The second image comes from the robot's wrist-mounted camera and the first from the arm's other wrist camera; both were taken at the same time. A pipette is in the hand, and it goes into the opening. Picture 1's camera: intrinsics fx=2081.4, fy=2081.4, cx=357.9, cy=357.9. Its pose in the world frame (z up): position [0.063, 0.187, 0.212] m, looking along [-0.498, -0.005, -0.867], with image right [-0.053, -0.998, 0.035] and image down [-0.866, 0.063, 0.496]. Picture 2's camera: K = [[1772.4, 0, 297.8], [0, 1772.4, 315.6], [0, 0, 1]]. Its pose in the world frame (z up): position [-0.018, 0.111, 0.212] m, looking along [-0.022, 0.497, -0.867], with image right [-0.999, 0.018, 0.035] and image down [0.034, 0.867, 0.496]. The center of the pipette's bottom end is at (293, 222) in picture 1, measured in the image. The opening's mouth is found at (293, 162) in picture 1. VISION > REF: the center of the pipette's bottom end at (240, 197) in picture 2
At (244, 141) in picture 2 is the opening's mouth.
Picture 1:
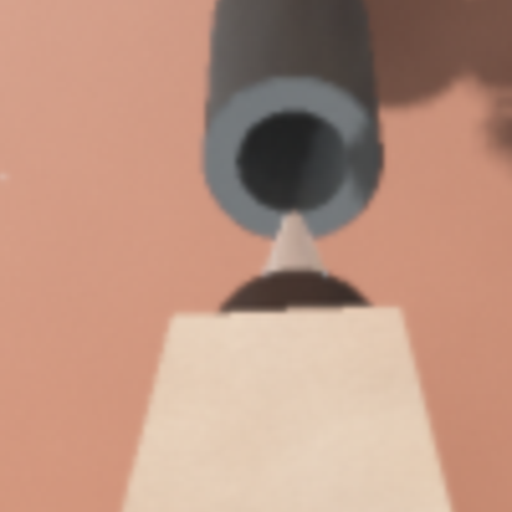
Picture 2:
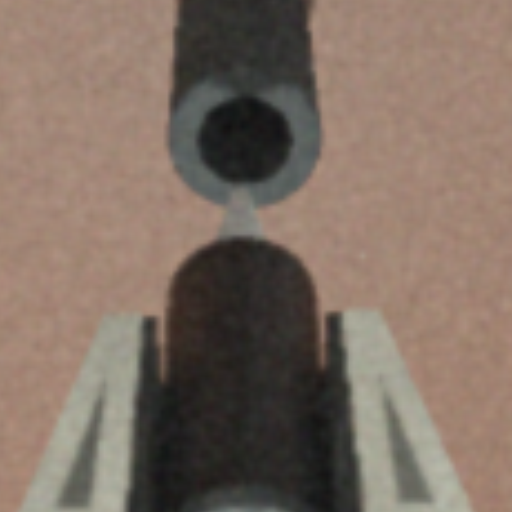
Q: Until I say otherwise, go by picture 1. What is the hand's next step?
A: It's lined up and straight, so push it straight in.
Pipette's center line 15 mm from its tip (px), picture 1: (295, 303)
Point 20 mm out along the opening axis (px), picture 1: (295, 260)
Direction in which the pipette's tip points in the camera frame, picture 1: [-0.04, -0.50, 0.87]
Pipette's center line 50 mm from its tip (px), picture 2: (244, 478)
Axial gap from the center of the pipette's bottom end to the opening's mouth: 13.9 mm
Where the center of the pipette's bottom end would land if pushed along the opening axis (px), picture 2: (239, 141)
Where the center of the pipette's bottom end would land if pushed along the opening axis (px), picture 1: (292, 156)
